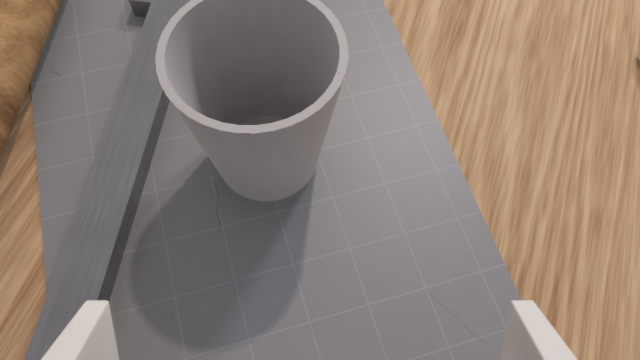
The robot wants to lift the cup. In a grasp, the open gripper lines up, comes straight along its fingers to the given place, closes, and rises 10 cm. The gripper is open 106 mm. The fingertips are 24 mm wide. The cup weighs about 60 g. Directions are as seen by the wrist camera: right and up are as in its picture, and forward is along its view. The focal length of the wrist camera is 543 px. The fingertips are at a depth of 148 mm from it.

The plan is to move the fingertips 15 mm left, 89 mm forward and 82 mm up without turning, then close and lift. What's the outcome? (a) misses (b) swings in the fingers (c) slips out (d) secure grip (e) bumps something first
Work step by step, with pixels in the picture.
Open fingertips: (158, 89) and (401, 90)
Their height above the table: 61 mm
Way in: clear.
The fingers overlap it by 44 mm from their tips.
Width at the pads: 72 mm
Once gripped, the pads press on it about 10° from head-on.
Weight: about 60 g
Center of mass: (261, 114)
The pads can hold that.
Answer: d
